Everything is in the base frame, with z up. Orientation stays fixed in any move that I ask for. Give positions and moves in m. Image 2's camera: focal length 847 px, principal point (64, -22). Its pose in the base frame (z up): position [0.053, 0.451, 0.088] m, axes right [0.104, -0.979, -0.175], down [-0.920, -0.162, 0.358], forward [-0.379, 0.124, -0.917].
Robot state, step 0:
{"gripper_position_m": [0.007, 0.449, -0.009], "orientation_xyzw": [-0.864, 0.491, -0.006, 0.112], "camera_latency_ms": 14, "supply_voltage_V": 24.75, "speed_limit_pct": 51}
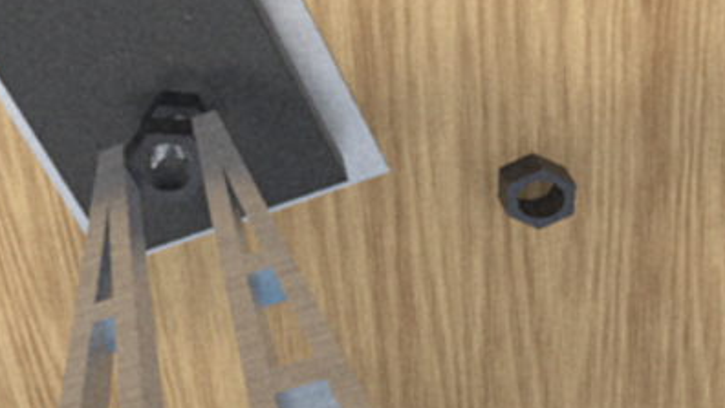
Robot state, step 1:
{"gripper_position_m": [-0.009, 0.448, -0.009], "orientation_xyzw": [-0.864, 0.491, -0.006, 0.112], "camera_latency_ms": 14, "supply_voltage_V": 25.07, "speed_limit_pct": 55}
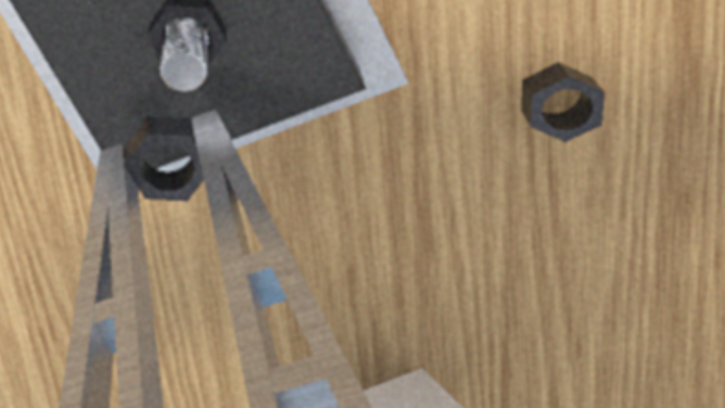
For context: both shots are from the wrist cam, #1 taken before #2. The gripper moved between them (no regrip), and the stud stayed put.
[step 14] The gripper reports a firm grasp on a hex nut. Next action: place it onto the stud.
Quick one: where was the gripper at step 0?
[0.007, 0.449, -0.009]

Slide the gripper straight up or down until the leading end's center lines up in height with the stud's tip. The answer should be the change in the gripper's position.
[0.000, 0.000, -0.001]
